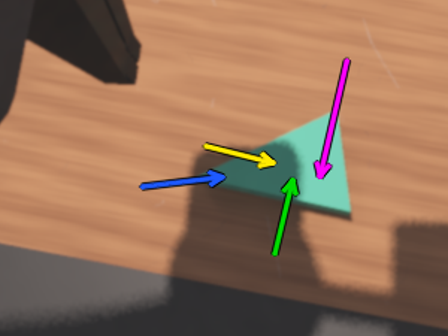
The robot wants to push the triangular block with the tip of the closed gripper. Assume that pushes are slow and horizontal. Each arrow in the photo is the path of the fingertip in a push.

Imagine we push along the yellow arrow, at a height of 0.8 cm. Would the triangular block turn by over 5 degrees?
Yes.
